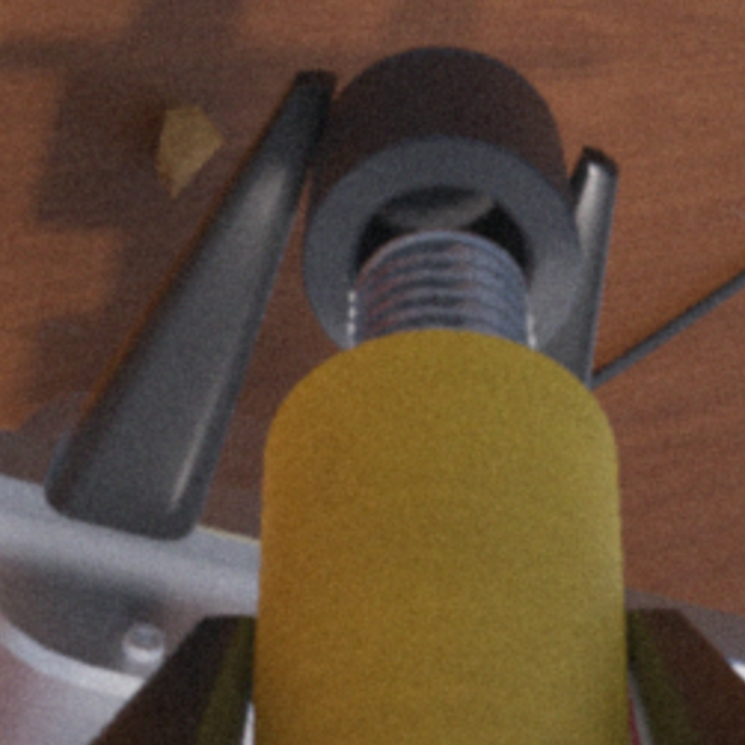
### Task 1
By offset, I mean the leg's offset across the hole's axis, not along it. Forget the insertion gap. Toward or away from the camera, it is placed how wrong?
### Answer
Too much toward the camera

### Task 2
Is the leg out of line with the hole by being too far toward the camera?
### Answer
Yes

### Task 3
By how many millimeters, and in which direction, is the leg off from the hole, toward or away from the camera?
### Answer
7 mm toward the camera

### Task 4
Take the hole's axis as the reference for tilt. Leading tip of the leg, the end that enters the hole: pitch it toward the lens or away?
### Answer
Away
